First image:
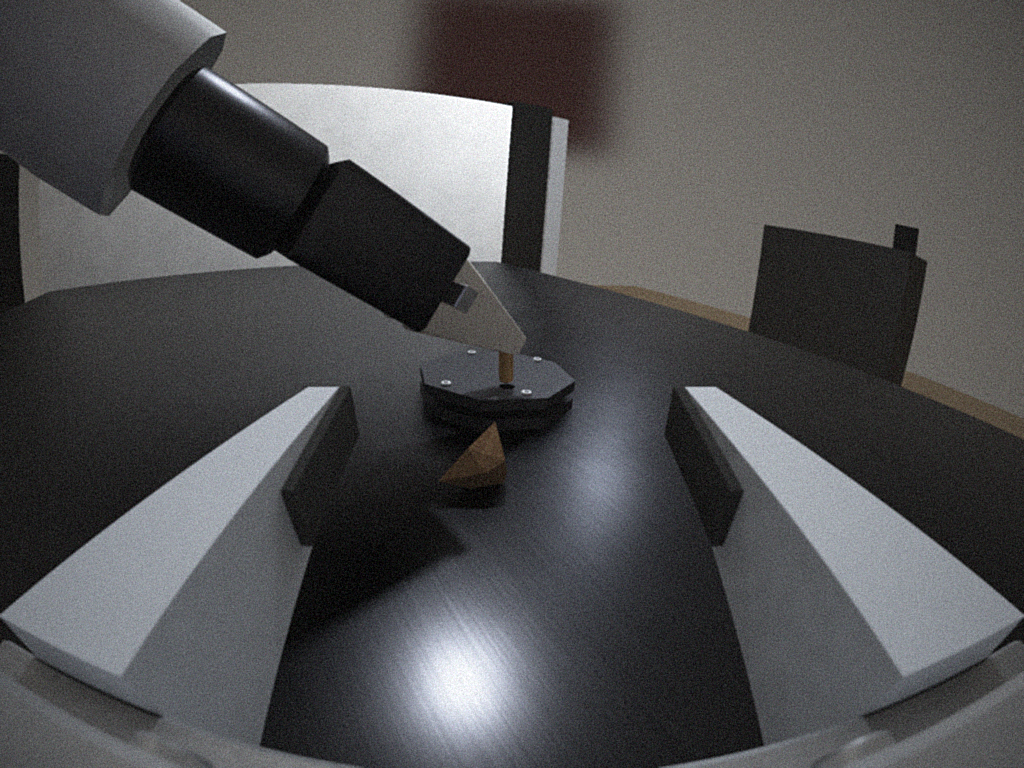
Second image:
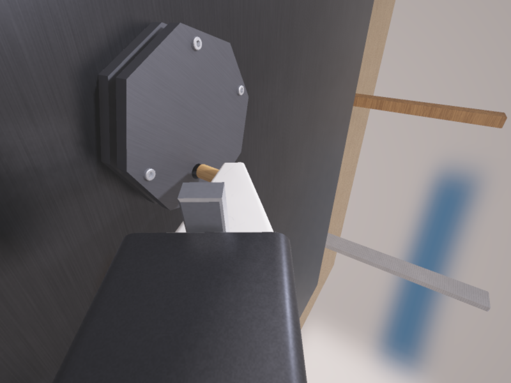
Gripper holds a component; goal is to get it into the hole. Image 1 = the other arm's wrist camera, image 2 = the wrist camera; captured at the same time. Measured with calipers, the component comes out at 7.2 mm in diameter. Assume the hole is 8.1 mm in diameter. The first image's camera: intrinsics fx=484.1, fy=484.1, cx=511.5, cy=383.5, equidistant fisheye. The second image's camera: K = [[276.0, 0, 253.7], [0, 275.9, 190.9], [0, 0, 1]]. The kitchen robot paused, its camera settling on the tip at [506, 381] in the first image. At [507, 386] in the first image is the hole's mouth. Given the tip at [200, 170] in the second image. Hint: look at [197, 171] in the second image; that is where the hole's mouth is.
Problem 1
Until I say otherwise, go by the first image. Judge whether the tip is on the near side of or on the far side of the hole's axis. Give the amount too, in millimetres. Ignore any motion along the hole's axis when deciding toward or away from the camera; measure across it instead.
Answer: 0.9 mm to the far side
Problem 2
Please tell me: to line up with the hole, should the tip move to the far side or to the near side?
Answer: Near side
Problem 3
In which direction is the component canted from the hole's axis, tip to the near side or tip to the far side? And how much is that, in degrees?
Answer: 2° to the far side
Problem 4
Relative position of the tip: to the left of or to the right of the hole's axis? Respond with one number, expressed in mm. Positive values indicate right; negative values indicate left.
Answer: -0.7
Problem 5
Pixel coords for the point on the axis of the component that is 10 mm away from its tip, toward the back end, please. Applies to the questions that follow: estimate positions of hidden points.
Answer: [506, 362]
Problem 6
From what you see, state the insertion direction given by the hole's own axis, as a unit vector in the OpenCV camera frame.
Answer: [-0.07, 0.94, 0.33]
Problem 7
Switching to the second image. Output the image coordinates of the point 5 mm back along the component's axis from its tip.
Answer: [207, 173]
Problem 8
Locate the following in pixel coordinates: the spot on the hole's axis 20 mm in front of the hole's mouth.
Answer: [229, 182]
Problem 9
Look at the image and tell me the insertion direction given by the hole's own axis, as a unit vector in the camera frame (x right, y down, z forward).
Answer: [-0.85, -0.29, 0.44]
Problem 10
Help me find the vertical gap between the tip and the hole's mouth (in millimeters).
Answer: 2.3
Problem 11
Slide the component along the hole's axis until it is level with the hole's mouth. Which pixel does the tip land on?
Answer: [197, 169]
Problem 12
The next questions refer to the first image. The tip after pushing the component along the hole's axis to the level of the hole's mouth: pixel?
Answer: [505, 385]
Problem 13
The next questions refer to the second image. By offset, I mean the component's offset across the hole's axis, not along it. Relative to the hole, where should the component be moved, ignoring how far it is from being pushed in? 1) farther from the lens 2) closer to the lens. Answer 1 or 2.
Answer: 1
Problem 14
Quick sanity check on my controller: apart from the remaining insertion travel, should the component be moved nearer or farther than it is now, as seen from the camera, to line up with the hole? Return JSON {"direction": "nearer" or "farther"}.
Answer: {"direction": "farther"}
